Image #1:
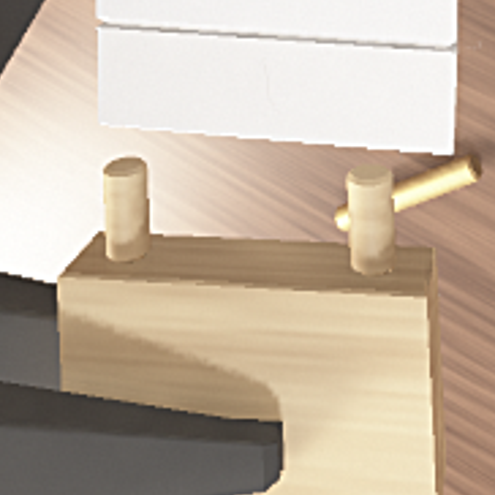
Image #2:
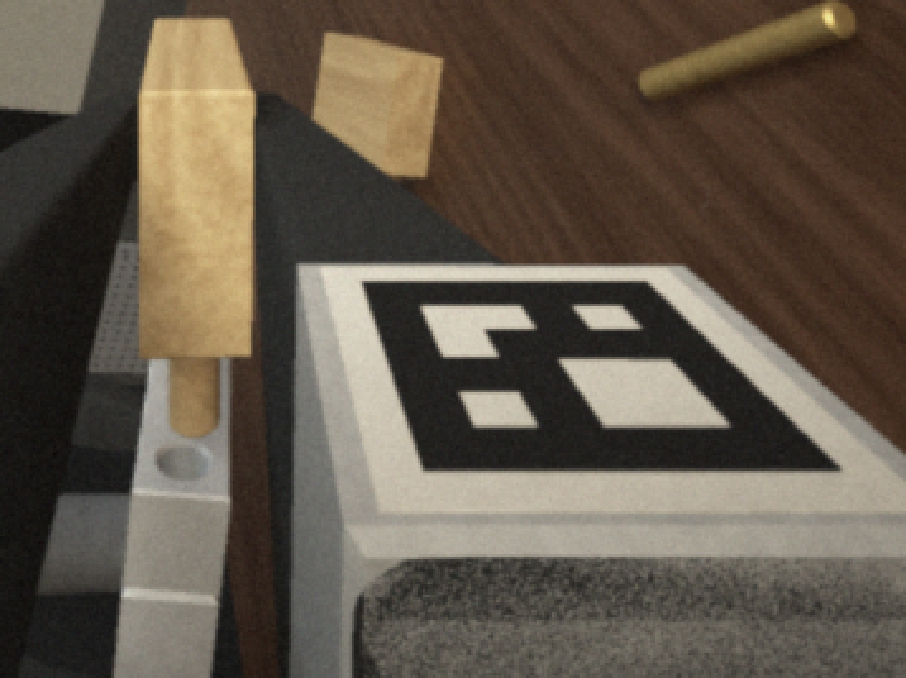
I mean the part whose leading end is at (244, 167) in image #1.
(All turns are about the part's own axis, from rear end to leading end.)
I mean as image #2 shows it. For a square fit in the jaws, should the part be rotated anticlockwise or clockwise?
clockwise
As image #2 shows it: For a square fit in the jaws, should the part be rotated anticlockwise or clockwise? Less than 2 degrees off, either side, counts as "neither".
clockwise
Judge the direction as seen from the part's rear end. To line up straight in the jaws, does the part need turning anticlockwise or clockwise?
clockwise
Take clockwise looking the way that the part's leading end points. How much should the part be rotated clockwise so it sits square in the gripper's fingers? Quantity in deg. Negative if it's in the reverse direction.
3
